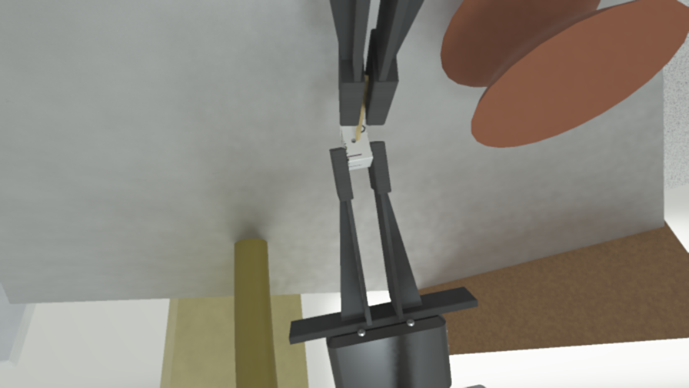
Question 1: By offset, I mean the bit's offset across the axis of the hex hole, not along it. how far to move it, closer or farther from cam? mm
closer, 1.2 mm
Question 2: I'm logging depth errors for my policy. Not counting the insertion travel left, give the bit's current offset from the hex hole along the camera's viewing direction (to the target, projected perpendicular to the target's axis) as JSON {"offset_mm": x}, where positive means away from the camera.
{"offset_mm": 1.2}
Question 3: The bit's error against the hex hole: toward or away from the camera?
Away
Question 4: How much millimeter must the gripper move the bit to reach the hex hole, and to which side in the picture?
2.1 mm to the left
